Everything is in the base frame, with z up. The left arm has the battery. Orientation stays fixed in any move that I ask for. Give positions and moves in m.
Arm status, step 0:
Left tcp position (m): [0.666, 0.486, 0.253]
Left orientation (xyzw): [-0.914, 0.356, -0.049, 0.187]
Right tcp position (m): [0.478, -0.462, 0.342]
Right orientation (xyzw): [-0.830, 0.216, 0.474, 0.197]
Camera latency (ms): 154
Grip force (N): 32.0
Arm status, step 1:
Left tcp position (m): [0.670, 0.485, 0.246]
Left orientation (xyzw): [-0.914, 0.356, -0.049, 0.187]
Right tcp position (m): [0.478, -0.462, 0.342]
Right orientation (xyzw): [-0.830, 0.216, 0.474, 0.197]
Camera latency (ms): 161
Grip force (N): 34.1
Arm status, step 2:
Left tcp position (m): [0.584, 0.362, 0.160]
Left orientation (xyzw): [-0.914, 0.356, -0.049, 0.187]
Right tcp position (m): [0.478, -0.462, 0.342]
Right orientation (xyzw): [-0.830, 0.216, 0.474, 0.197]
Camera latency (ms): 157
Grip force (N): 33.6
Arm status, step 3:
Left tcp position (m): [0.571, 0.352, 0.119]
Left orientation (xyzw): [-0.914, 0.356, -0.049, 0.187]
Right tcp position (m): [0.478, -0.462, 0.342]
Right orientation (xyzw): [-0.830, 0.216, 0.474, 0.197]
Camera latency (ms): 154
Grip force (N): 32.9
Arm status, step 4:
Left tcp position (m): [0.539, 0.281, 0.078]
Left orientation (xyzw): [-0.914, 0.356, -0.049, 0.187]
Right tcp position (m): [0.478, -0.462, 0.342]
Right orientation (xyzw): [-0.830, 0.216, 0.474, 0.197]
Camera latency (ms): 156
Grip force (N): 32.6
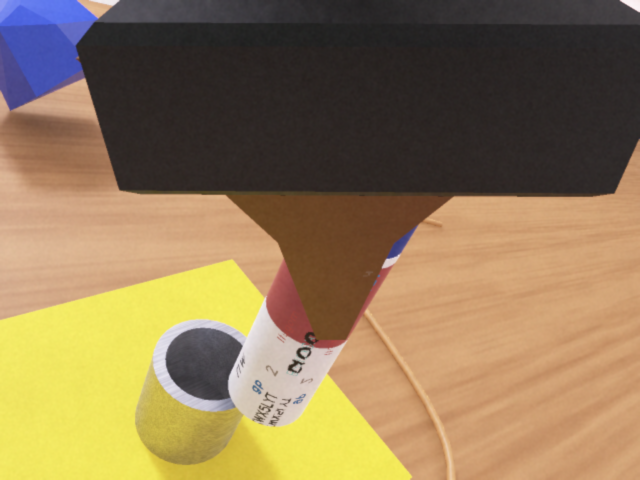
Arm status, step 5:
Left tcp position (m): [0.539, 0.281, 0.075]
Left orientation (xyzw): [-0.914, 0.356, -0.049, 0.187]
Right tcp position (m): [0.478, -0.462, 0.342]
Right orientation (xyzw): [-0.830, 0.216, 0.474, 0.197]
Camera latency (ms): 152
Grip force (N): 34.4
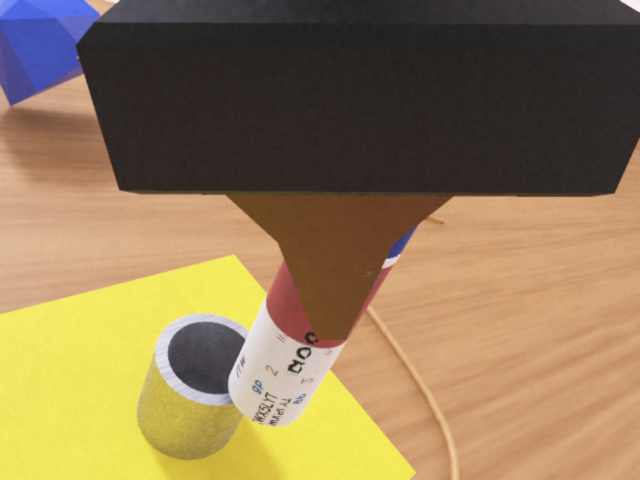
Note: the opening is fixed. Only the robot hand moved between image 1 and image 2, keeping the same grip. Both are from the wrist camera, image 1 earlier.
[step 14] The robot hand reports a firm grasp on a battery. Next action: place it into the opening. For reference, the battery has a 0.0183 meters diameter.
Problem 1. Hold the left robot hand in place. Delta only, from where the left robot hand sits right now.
[0.000, 0.000, 0.000]

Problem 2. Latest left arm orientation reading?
[-0.914, 0.356, -0.049, 0.187]
